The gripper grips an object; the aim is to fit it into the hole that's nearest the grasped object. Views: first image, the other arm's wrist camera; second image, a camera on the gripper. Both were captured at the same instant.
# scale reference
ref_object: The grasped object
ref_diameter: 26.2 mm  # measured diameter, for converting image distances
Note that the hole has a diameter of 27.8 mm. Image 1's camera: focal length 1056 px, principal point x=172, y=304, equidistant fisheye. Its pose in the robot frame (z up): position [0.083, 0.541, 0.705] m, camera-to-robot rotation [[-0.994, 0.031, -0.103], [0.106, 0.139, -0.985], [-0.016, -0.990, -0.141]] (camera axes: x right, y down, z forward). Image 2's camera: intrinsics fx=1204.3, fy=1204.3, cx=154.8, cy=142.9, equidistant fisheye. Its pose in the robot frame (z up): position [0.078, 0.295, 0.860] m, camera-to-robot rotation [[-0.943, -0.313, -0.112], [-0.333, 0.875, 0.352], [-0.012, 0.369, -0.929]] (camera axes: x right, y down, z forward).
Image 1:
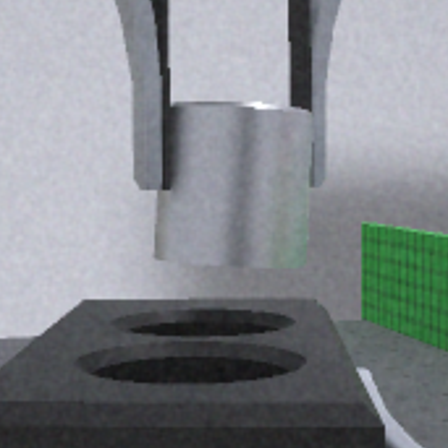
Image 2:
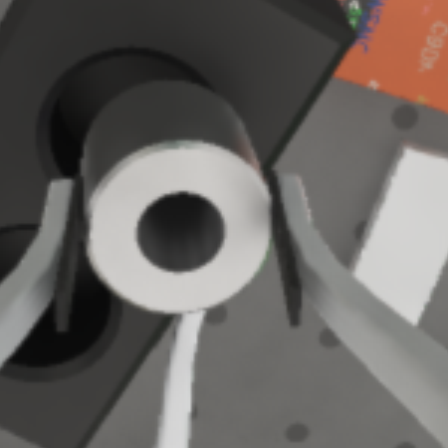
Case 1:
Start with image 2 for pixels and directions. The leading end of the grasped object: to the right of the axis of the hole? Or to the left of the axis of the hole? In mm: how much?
Right, 5.6 mm

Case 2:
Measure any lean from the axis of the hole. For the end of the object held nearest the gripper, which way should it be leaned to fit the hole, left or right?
left

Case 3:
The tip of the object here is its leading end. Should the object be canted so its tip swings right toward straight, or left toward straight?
Right

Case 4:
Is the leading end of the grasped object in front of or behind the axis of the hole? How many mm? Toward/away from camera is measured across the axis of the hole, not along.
In front, 0.7 mm

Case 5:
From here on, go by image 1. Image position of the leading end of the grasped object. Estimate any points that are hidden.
x=229, y=261

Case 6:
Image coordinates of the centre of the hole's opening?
x=202, y=321

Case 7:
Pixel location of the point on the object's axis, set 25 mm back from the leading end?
x=237, y=117

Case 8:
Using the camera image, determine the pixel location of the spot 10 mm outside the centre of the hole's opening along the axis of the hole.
x=201, y=263

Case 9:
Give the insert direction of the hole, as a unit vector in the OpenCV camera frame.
[0.01, 0.99, 0.13]

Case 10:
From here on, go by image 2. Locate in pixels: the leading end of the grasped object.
x=166, y=159

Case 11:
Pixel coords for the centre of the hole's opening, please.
x=132, y=139

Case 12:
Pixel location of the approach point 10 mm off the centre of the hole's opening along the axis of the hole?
x=130, y=162

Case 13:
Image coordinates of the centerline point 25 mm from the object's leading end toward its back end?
x=180, y=228

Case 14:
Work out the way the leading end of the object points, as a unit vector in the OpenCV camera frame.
[-0.06, -0.36, 0.93]

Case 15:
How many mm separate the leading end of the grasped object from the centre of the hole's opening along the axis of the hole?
10.0 mm

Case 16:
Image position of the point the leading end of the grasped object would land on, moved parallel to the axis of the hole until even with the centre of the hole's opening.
x=166, y=136

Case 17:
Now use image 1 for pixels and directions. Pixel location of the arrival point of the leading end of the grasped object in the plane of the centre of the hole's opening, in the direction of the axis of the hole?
x=229, y=318

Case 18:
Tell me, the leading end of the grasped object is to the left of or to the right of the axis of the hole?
Right

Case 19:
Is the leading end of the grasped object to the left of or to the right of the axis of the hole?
Right

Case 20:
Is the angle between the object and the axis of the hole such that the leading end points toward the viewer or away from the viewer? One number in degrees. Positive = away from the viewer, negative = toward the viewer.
-2

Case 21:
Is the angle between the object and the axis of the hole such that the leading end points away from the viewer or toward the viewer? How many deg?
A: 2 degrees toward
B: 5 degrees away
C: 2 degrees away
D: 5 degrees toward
A
